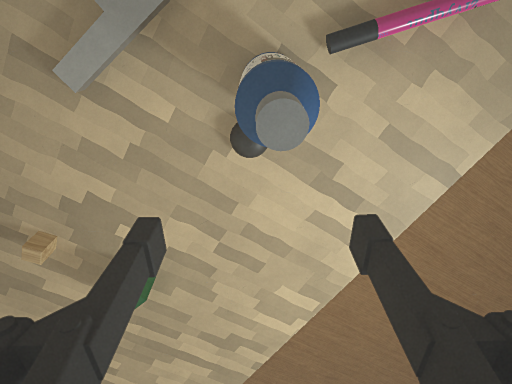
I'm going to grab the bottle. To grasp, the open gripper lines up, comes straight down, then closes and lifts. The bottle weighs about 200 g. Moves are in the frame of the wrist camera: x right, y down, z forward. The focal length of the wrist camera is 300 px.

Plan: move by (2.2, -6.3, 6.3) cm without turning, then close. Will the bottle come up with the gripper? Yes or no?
Yes

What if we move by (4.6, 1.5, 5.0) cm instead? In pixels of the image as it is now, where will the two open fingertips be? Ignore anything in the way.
(275, 249) and (405, 247)

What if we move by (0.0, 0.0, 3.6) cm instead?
(186, 224) and (328, 222)

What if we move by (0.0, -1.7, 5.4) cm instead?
(193, 190) and (320, 188)

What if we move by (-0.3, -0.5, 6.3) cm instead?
(191, 211) and (311, 209)

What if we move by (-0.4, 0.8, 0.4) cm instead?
(157, 252) and (338, 250)

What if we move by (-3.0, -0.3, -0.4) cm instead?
(78, 229) and (272, 226)

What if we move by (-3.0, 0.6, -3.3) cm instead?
(14, 274) and (277, 271)
